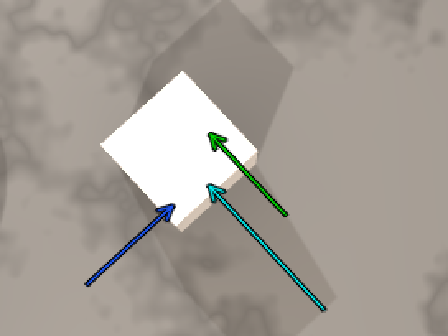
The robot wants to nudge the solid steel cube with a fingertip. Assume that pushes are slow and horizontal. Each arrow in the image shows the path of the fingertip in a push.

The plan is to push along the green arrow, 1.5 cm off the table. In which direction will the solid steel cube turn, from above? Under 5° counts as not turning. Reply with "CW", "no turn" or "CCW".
CCW
